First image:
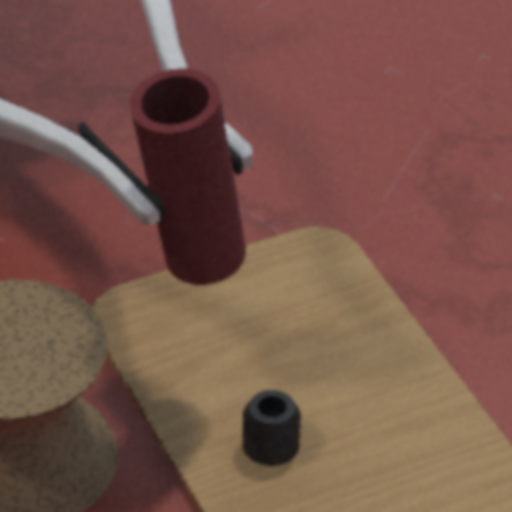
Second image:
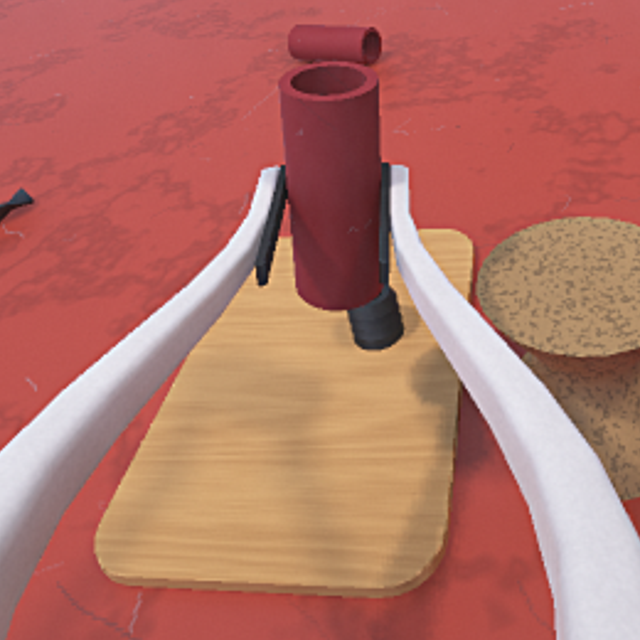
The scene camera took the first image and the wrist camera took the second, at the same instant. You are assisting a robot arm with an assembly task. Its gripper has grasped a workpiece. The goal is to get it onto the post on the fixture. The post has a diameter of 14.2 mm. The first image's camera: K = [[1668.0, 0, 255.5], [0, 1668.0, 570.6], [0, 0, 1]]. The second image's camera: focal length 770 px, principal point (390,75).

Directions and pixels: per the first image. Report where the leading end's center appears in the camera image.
(205,255)
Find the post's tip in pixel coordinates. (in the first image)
(272,406)
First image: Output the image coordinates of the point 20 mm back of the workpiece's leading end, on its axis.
(193,193)
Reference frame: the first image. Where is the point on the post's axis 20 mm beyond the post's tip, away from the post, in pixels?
(274,346)
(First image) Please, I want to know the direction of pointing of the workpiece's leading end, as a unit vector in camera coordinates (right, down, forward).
[0.11, 0.52, 0.84]
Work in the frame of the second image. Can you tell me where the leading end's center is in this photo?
(340,282)
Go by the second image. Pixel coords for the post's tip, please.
(369,292)
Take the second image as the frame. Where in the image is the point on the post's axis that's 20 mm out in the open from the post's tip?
(353,229)
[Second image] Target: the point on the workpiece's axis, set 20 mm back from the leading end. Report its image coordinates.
(335,202)
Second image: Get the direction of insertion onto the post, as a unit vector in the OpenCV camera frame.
[0.18, 0.90, 0.39]
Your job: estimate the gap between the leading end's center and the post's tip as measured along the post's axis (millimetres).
26.1
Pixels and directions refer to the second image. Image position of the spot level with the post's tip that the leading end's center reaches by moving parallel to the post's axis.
(363,373)
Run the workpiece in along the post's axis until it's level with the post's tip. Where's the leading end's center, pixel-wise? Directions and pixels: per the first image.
(206,335)
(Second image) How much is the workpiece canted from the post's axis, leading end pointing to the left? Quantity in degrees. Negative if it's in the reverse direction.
+9
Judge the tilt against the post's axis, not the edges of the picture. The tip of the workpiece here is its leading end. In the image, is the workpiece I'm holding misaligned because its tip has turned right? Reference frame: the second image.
No
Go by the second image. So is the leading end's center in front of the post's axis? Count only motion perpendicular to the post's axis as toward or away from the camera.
Yes
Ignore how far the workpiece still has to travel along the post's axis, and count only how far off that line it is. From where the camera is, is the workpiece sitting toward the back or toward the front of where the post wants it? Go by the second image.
front
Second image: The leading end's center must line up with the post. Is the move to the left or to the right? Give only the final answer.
Right
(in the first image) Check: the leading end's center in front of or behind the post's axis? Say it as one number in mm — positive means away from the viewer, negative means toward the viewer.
+23.6
